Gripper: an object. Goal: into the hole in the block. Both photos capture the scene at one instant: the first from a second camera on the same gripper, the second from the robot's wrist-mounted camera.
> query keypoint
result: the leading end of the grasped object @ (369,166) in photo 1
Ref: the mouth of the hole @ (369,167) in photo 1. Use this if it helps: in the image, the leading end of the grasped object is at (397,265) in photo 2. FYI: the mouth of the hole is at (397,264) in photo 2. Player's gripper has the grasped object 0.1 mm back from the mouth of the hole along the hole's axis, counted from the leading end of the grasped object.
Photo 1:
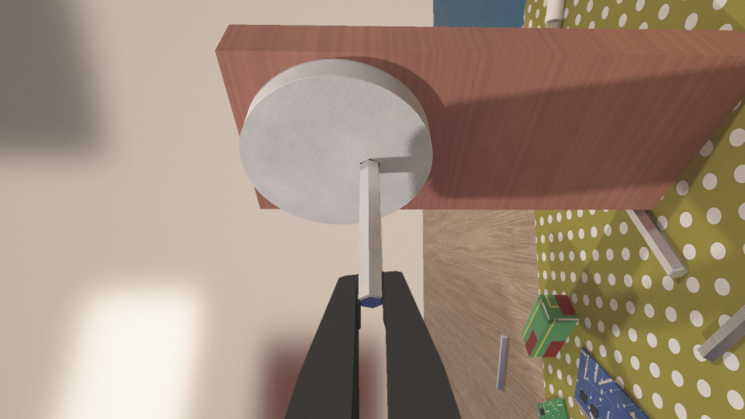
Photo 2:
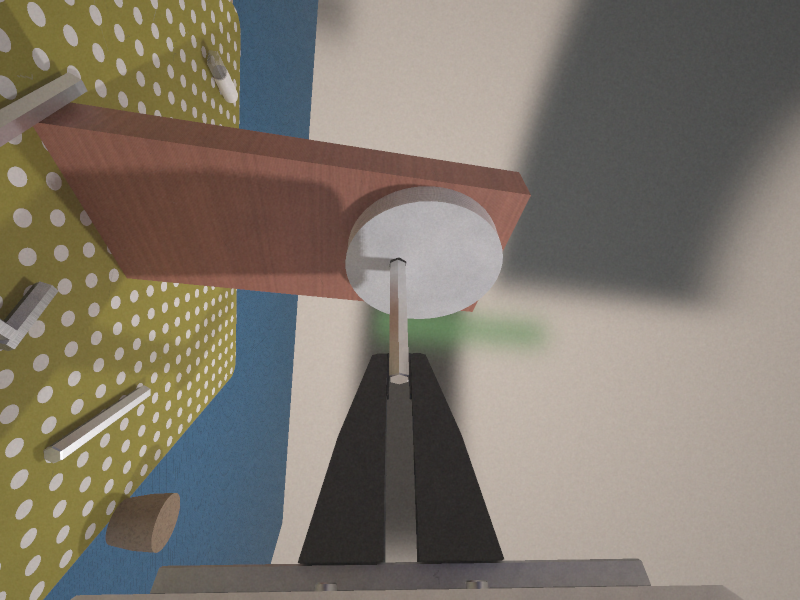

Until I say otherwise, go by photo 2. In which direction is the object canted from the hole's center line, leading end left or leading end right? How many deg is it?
0°
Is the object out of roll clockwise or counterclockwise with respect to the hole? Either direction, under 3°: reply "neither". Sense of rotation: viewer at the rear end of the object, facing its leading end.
counterclockwise
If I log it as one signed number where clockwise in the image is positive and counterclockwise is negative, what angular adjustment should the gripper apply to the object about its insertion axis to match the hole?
9°
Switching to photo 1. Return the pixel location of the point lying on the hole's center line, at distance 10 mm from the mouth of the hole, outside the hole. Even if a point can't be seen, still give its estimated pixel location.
(370,183)
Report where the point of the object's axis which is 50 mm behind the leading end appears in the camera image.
(370,259)
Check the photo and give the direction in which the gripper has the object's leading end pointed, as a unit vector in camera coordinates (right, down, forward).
[-0.01, -0.74, 0.67]
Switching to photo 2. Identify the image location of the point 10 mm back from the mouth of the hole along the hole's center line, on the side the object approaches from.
(398,277)
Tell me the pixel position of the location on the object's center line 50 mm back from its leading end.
(398,343)
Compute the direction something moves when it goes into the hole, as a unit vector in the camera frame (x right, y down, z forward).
[-0.01, -0.74, 0.67]
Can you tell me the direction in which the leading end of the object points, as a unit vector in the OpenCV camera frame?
[-0.01, -0.74, 0.67]
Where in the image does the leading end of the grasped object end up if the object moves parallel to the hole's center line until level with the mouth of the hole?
(397,265)
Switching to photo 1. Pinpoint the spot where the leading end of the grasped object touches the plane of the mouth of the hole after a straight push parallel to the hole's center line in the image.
(369,166)
